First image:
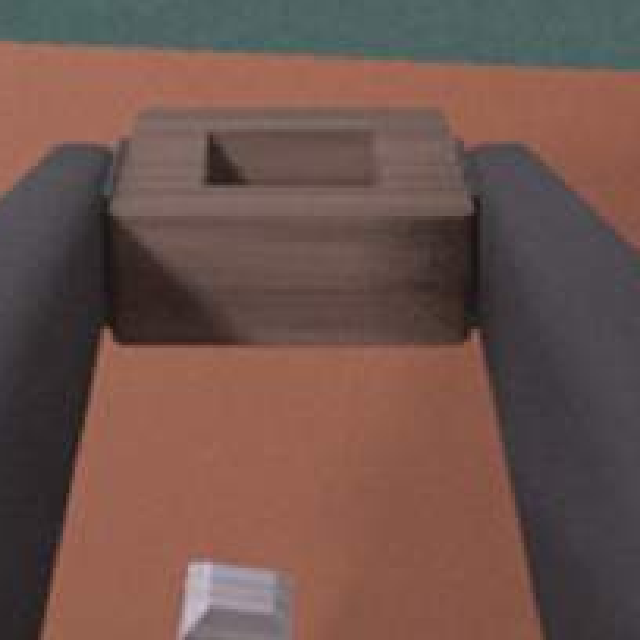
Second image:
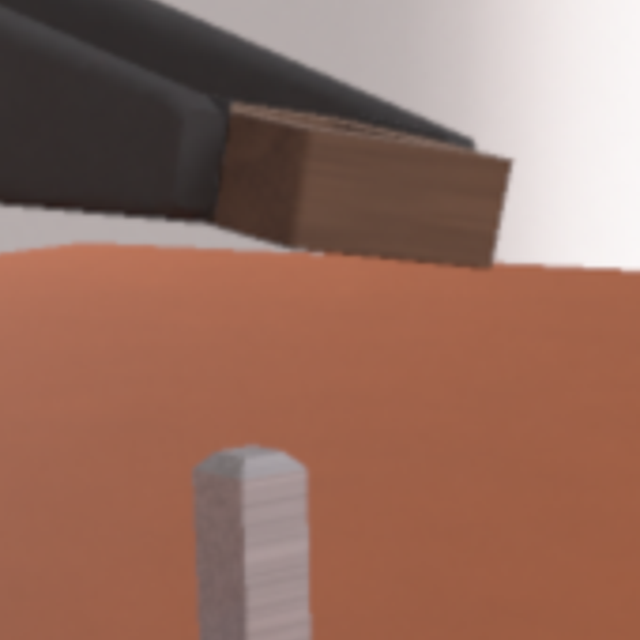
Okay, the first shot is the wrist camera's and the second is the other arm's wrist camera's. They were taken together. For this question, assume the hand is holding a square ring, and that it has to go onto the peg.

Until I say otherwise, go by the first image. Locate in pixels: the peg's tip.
(242, 588)
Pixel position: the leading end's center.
(290, 277)
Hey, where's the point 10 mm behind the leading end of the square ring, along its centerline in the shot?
(290, 172)
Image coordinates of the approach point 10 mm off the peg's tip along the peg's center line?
(258, 495)
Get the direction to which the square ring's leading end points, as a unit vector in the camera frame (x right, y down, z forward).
[0.00, 0.97, 0.23]
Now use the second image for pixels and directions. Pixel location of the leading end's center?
(307, 235)
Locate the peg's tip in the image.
(248, 451)
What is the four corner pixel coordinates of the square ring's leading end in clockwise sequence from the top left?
(117, 199), (324, 222), (497, 271), (287, 249)
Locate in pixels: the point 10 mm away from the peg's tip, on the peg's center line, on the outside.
(246, 363)
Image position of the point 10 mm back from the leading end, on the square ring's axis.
(323, 138)
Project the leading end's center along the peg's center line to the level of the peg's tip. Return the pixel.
(311, 465)
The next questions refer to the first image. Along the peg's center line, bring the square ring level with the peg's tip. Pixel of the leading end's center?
(251, 503)
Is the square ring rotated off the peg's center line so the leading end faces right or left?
right
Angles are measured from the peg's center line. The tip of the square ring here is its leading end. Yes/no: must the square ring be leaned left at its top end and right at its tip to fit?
no
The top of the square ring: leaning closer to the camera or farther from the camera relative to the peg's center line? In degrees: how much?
6° farther
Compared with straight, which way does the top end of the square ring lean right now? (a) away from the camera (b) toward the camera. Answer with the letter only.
a
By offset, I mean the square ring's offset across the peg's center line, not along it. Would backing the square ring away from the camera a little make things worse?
Yes
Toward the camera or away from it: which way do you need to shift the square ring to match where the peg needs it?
Toward
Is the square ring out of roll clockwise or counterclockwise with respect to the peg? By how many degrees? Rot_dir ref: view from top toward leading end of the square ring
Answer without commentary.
0°
